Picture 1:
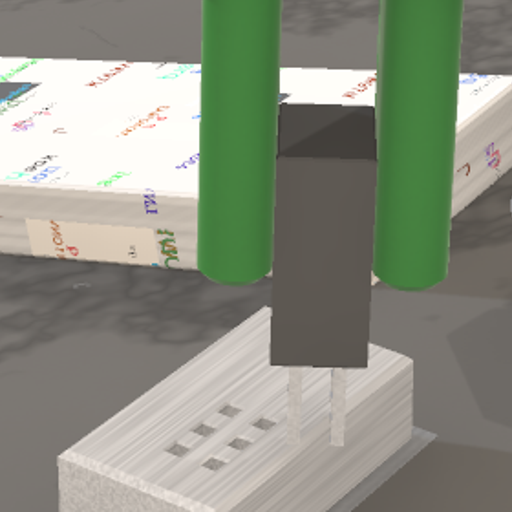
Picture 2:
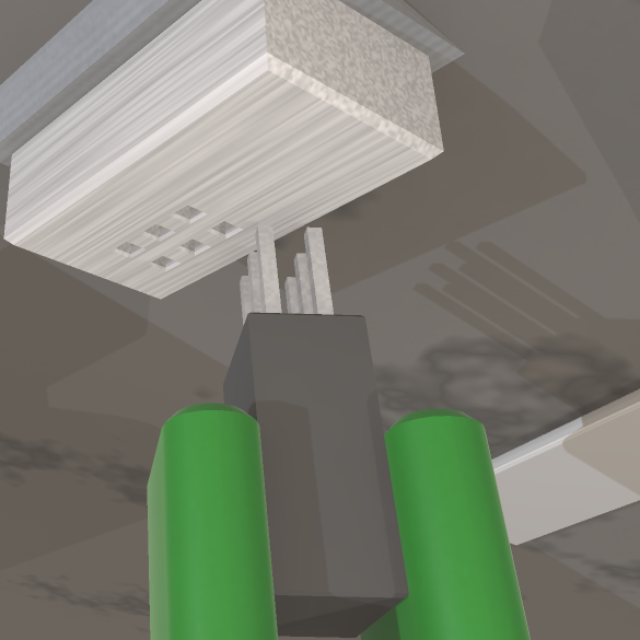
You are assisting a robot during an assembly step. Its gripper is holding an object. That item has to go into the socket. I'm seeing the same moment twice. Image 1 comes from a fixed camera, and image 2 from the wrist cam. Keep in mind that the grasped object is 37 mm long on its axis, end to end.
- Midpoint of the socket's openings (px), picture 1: [221, 435]
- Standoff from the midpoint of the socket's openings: 1.7 mm

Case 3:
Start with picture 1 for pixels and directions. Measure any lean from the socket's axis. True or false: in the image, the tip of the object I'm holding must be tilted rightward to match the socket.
True

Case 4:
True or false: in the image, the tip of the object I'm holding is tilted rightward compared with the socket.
False
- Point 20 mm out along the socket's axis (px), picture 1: [220, 287]
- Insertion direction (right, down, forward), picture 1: [-0.01, 0.92, 0.39]

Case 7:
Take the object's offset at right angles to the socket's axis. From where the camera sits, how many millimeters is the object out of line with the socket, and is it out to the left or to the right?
11.0 mm, to the right

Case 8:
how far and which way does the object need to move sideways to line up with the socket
11.0 mm left
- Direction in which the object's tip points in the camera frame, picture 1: [-0.04, 0.94, 0.33]

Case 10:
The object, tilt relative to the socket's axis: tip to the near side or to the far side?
Near side

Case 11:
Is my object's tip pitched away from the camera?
No.
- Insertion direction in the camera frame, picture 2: [0.05, -0.86, 0.50]
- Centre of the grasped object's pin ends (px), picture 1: [315, 420]
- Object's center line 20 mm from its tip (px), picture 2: [298, 432]

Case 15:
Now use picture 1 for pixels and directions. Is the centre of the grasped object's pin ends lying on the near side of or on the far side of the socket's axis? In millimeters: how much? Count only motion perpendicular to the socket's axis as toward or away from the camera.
0.5 mm to the far side
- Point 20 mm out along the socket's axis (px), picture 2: [176, 416]
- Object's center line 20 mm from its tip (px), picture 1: [321, 266]
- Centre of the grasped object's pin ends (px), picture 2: [278, 256]
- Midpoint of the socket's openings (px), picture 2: [175, 240]
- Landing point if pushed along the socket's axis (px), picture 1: [315, 432]
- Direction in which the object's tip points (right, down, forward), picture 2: [0.02, -0.83, 0.55]

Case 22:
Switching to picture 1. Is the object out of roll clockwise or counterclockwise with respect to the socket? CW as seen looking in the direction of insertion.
Counterclockwise

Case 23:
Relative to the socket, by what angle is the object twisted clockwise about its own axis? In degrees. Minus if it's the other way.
-34
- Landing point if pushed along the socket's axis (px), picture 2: [278, 242]
